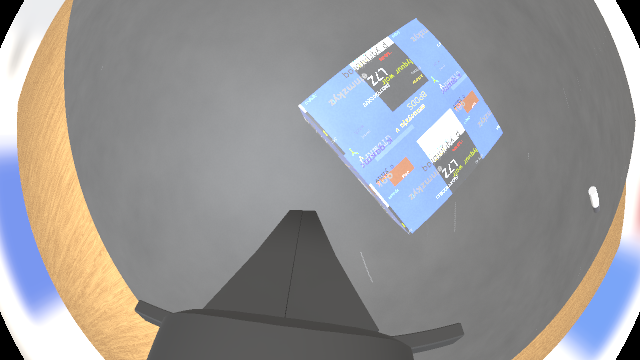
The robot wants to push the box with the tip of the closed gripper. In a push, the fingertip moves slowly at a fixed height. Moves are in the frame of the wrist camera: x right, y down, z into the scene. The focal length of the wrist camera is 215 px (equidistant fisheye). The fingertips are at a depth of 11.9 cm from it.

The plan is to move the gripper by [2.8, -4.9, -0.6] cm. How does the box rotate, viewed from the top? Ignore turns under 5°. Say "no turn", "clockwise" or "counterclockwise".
clockwise

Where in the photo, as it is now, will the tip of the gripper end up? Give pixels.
[354, 123]

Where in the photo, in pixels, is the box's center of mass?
[407, 121]

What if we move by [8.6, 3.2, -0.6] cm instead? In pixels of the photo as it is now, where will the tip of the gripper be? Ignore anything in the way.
[442, 260]

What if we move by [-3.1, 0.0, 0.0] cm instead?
[250, 212]

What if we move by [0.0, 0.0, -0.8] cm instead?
[301, 216]
